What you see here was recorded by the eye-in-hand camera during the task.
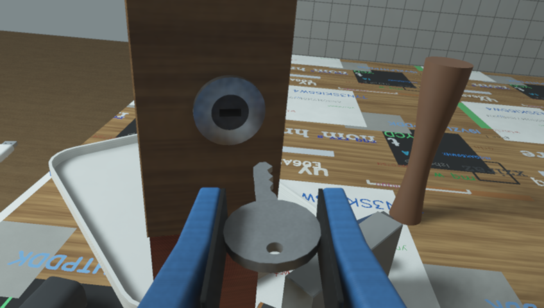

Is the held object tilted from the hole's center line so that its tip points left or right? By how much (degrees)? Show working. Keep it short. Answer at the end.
Tip at (262, 164)
30 mm back along its center line: (270, 222)
If it were straight, that would be at (288, 220)
The difference has a component of 17.5 px left
At about 3.83 px/mm, that's 17.5 / 3.83 = 4.6 mm
Its back end leans asin(4.6 / 30) = 9° that way, so its tip points right
=> 9° right

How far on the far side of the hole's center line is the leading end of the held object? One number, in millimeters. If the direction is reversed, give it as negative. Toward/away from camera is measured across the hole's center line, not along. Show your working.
Tip at (262, 164), hole at (230, 112)
Gap along the axis ≈ 10.6 mm
Pushed straight in, it lands at (256, 150)
Its miss has a component of 44.8 px to the far side
Scale that way ≈ 2.63 px/mm
Offset = 44.8 / 2.63 = 17.0 mm
=> +17.0

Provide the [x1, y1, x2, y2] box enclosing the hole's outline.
[219, 108, 241, 116]

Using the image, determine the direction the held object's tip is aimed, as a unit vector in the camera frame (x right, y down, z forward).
[-0.09, -0.48, 0.87]

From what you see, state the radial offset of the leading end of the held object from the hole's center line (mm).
17.3
